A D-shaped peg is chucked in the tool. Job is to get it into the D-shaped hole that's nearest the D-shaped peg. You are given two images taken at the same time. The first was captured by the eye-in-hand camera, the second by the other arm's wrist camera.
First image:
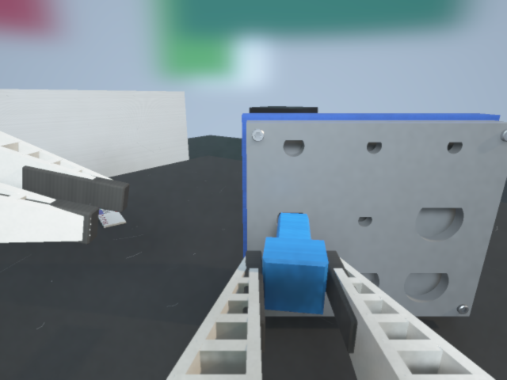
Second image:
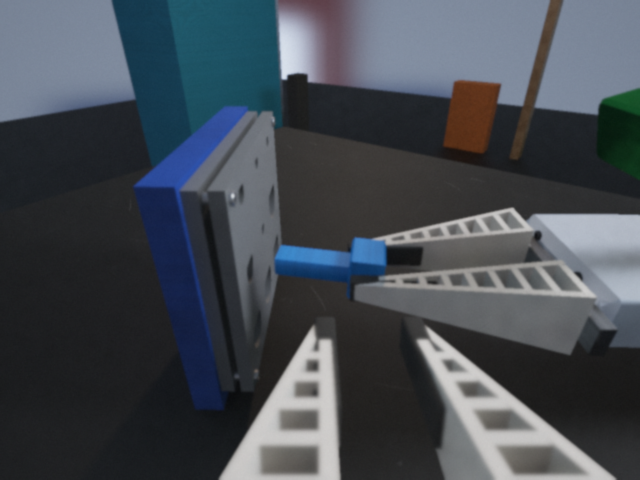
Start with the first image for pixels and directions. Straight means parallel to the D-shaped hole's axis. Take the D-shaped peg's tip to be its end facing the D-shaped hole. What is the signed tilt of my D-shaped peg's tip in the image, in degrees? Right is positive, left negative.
8°
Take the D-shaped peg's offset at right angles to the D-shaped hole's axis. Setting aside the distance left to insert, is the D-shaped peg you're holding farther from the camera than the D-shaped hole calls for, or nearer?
Nearer
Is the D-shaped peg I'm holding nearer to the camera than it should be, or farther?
It's nearer than it should be.
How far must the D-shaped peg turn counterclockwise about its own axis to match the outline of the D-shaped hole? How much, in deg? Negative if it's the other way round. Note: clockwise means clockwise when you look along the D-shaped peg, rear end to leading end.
0
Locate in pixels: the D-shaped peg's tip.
(293, 221)
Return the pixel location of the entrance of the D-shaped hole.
(290, 220)
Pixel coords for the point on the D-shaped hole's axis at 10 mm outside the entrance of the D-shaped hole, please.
(293, 228)
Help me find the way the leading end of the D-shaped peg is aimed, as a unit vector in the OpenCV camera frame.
[0.12, -0.34, 0.93]
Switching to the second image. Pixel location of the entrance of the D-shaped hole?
(250, 268)
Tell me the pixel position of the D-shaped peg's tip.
(278, 259)
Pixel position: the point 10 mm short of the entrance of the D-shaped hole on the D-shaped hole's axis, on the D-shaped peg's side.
(271, 268)
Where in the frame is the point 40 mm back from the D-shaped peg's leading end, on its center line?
(362, 268)
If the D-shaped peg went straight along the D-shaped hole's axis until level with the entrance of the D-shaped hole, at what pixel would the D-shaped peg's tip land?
(248, 258)
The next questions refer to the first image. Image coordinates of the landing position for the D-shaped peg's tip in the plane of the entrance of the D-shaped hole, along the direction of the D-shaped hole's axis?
(289, 210)
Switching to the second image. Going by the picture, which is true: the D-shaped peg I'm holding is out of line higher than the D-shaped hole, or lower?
higher
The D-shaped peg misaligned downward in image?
No
